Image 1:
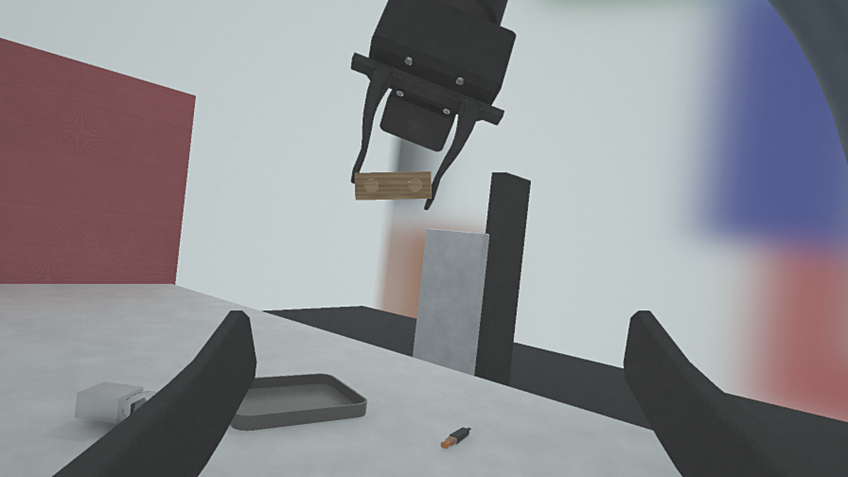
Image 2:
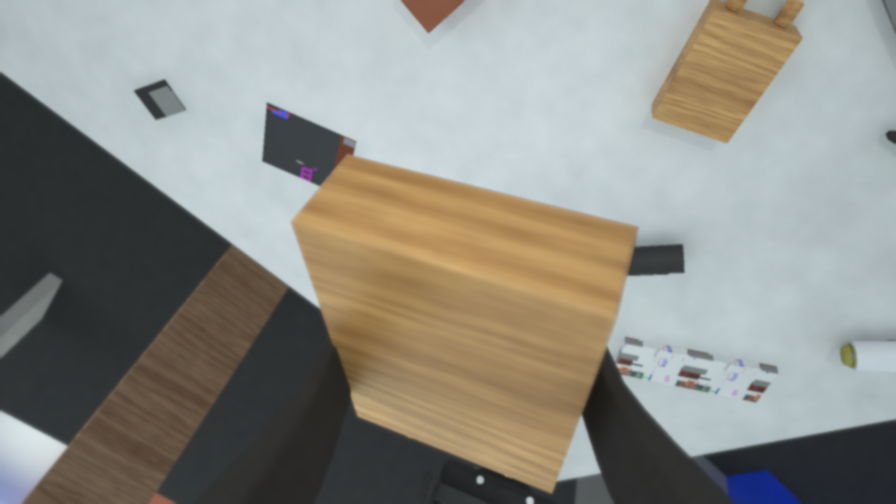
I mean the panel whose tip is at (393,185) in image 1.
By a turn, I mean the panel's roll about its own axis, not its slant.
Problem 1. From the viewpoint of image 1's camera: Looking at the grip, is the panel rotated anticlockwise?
Yes
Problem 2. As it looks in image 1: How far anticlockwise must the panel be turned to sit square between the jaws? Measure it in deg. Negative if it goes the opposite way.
-21
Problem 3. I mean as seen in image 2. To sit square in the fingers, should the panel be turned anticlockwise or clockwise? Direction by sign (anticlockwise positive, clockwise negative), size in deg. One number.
21
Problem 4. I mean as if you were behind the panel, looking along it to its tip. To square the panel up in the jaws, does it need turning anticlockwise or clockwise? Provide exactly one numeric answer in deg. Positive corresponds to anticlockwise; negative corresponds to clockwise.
21
